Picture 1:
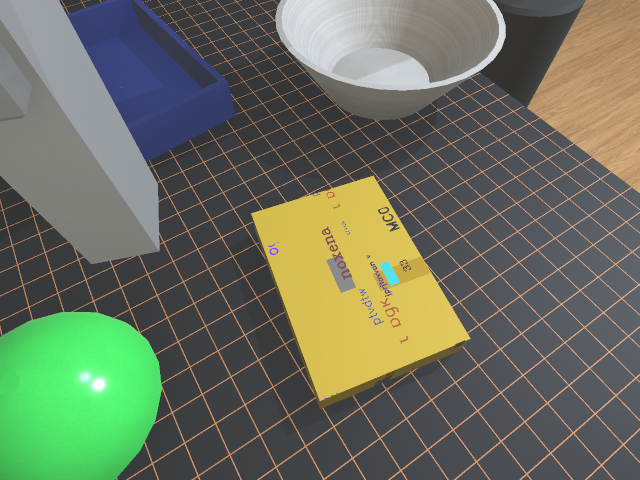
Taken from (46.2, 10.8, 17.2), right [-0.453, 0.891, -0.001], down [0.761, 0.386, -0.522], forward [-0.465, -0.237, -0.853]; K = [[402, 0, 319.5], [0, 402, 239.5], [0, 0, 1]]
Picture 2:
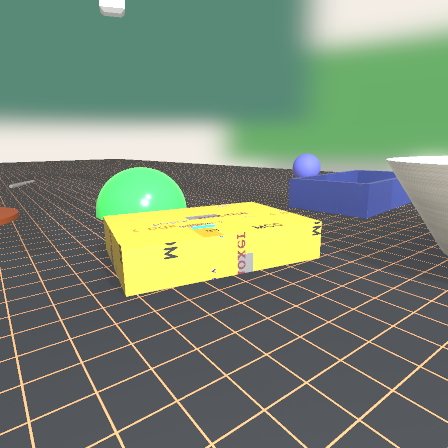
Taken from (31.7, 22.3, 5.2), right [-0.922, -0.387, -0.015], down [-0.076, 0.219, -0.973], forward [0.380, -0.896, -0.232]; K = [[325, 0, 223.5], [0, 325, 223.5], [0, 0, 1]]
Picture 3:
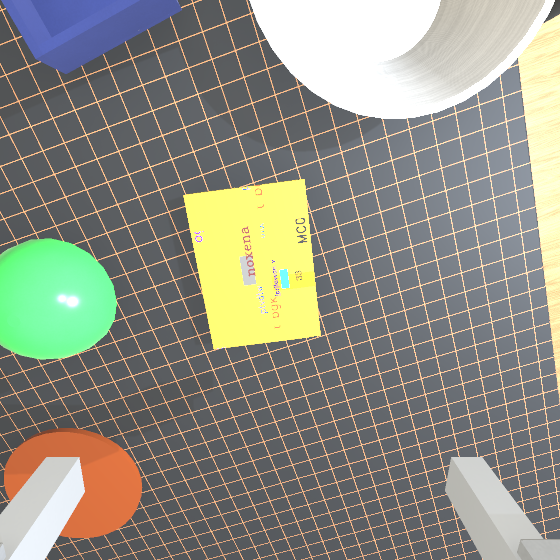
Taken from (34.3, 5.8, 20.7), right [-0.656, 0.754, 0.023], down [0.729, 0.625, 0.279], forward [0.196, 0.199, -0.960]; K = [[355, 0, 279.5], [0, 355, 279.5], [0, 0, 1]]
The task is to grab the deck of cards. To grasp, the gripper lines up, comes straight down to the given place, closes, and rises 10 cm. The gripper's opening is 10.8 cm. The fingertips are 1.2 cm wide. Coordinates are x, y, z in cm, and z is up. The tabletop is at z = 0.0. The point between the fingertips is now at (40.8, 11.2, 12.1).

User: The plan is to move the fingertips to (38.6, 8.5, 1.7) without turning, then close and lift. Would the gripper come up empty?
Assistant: Yes

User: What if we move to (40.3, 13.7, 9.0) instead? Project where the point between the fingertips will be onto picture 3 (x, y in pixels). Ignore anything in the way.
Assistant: (324, 433)

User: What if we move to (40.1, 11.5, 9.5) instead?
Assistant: (286, 406)

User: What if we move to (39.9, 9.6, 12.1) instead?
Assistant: (243, 420)

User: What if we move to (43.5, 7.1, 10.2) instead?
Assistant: (124, 412)

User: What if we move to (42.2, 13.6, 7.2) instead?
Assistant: (287, 430)

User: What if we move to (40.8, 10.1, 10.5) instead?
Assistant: (242, 414)

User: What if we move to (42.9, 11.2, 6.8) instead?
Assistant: (238, 406)
